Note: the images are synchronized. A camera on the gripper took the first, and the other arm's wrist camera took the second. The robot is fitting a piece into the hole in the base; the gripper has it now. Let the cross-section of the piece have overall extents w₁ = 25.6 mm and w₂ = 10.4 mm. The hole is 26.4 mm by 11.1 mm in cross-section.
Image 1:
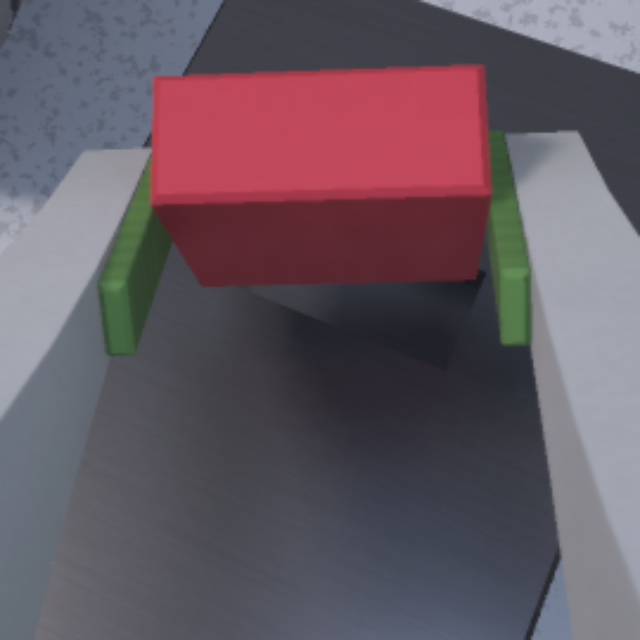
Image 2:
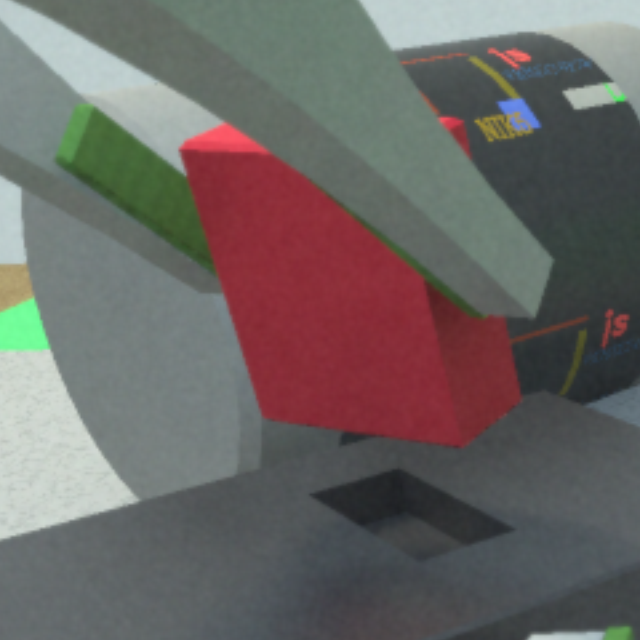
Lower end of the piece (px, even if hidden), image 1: (337, 231)
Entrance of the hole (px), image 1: (344, 272)
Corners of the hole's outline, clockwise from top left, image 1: (251, 182), (486, 272), (445, 371), (205, 273)
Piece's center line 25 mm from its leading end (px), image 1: (321, 149)
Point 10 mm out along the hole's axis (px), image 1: (337, 234)
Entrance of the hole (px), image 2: (408, 511)
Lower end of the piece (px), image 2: (391, 414)
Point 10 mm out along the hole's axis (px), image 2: (393, 421)
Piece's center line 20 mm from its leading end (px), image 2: (342, 226)
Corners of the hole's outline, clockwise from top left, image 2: (307, 494), (399, 468), (517, 529), (418, 562)
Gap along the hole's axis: 10.8 mm
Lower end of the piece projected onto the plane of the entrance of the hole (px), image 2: (408, 511)
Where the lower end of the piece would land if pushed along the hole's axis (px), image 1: (344, 273)
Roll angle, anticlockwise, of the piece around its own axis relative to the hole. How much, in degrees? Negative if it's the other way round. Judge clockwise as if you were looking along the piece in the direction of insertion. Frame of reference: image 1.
25
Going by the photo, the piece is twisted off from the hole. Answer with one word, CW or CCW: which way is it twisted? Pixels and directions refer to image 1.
CCW
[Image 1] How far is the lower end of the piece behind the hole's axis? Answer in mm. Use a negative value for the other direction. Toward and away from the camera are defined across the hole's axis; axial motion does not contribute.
0.0
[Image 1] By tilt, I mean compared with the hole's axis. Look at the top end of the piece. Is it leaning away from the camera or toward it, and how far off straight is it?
Toward the camera, 8 degrees
